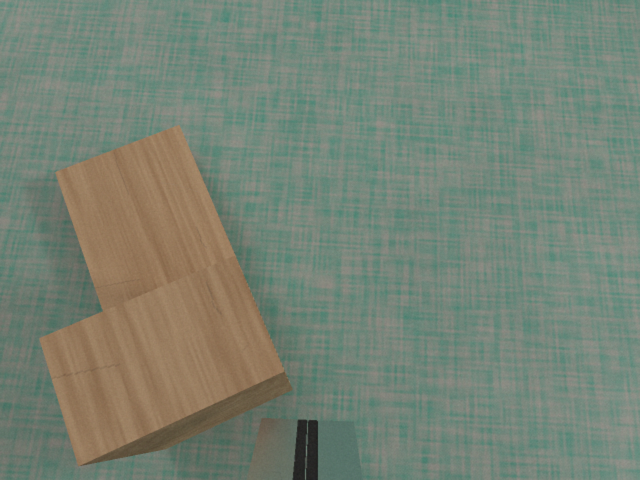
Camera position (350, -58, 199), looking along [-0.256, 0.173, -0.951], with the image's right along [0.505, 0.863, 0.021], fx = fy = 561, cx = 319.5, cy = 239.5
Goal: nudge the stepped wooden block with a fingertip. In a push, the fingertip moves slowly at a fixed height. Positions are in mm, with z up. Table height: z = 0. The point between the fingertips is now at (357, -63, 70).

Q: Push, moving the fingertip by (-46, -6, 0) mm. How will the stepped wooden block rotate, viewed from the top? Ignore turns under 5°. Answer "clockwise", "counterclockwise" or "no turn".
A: counterclockwise

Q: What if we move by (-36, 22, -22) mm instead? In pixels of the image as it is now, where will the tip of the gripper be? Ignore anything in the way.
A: (309, 292)

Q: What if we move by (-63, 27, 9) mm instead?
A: (273, 156)
